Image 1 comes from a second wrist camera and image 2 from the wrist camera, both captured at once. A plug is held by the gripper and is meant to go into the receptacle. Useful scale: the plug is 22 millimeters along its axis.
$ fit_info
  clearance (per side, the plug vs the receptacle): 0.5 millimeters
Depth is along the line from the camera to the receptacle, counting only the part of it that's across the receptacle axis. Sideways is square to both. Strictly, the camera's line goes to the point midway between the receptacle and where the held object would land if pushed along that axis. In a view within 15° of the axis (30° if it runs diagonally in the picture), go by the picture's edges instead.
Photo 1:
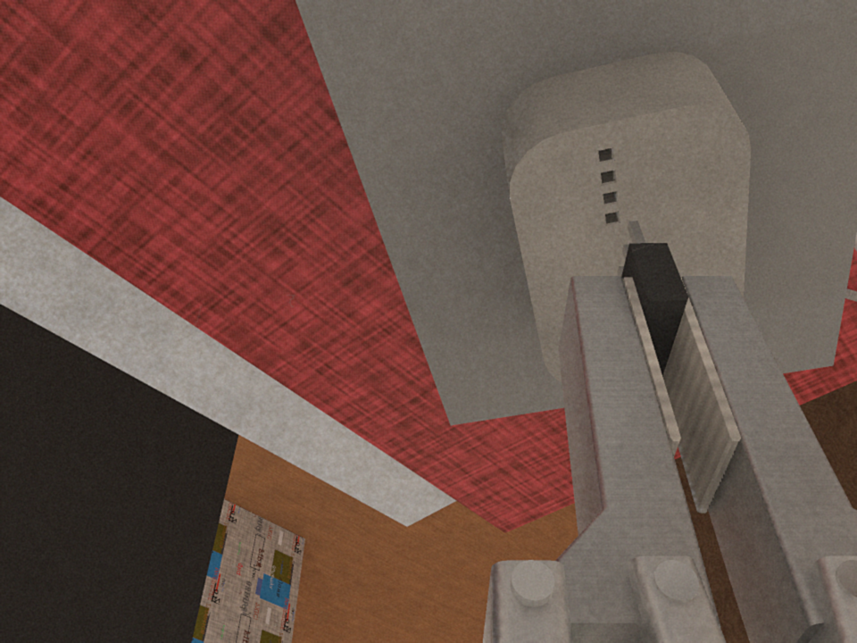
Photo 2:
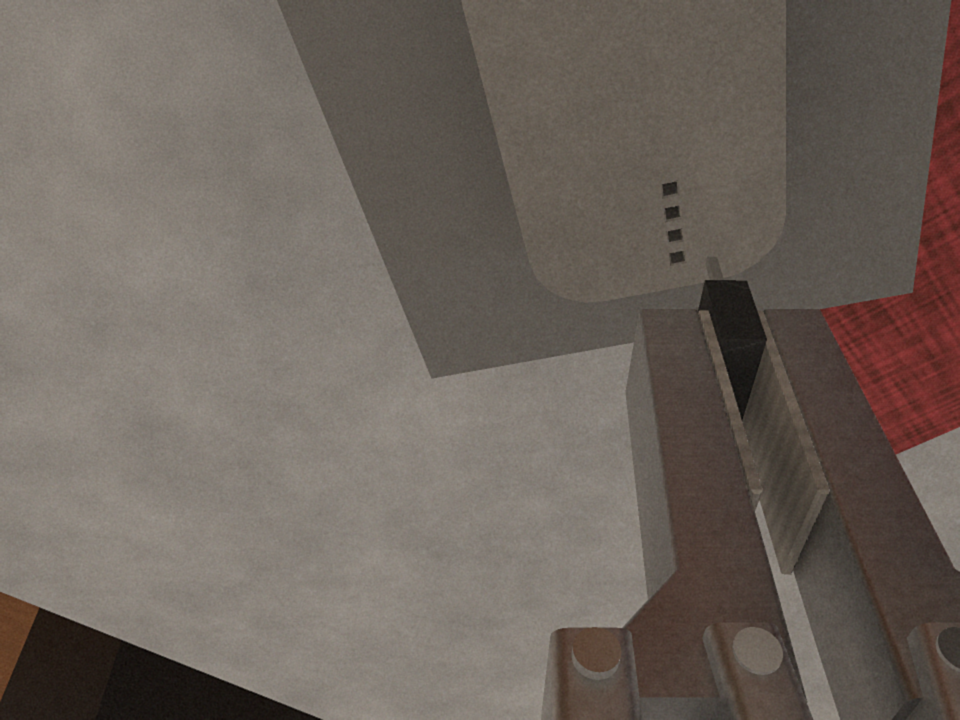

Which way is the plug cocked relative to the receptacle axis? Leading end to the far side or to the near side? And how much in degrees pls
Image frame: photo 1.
1° to the near side
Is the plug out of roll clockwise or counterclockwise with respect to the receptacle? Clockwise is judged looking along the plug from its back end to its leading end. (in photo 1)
clockwise
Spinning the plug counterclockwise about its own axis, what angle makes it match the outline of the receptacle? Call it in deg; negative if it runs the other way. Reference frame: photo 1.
14
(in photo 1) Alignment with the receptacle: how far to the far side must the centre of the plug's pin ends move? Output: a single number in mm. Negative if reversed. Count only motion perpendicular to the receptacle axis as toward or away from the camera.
-0.2
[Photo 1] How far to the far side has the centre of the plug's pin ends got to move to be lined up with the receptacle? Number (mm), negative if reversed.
-0.2
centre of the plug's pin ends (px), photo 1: [624, 258]
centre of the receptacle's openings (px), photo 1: [609, 188]
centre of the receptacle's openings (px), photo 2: [674, 225]
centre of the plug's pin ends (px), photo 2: [702, 299]
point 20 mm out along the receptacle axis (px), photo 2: [694, 295]
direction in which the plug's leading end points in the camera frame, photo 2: [0.02, -0.68, 0.73]
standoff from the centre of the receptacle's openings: 21.6 mm
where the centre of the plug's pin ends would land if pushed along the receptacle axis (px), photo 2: [679, 222]
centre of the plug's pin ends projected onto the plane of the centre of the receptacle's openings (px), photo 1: [604, 190]
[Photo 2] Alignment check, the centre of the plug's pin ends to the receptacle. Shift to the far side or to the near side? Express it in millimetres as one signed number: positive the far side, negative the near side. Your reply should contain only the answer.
0.2
